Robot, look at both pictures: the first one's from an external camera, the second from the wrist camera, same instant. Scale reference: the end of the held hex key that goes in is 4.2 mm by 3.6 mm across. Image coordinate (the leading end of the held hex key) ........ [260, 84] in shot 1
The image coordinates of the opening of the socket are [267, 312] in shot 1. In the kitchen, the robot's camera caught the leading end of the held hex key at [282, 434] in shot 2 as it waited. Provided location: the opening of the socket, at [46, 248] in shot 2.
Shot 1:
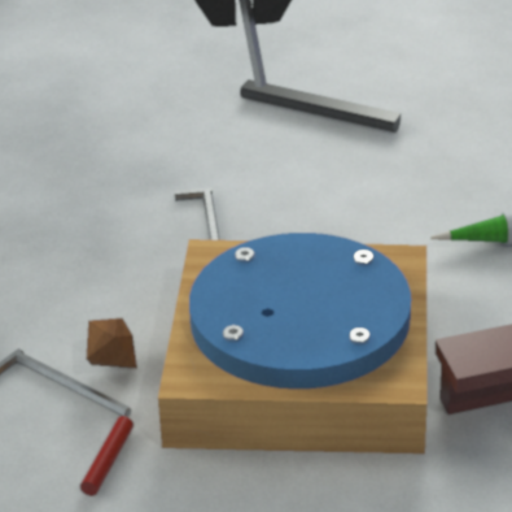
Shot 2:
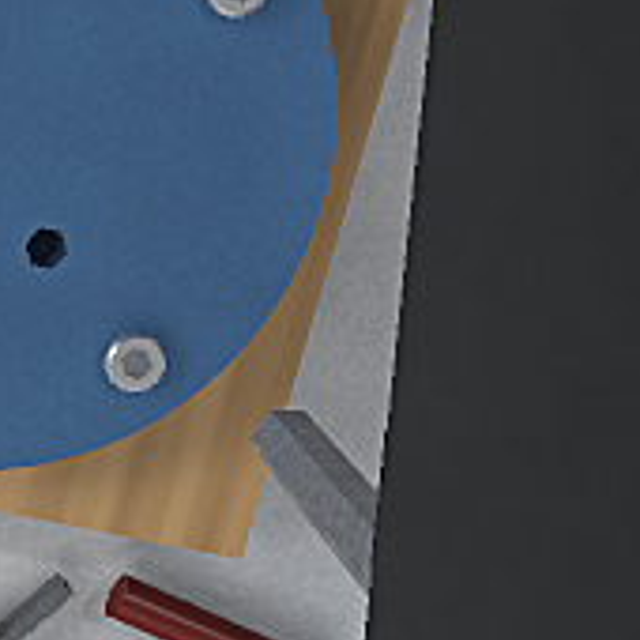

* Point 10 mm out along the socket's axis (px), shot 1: [267, 289]
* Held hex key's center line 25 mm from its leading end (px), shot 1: [247, 14]
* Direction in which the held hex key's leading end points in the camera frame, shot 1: [0.10, 0.78, 0.61]
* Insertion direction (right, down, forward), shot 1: [-0.03, 0.82, 0.58]
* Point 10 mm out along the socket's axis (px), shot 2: [62, 261]
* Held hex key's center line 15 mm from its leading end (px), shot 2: [363, 532]
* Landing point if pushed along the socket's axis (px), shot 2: [44, 248]
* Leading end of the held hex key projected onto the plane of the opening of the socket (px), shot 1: [267, 312]
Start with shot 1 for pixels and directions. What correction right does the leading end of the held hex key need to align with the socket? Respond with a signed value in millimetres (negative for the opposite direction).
0.0
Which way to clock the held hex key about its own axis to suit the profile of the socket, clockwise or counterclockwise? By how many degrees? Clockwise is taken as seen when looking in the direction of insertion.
Clockwise, 11 degrees
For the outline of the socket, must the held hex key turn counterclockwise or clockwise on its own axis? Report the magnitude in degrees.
Clockwise, 11 degrees
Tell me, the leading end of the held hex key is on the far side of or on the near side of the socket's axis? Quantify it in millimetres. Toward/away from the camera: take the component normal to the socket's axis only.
Far side, 0.2 mm
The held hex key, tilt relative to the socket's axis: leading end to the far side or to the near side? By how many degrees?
Far side, 2 degrees
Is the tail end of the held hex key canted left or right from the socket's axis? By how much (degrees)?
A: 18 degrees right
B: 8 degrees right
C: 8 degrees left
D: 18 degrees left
C
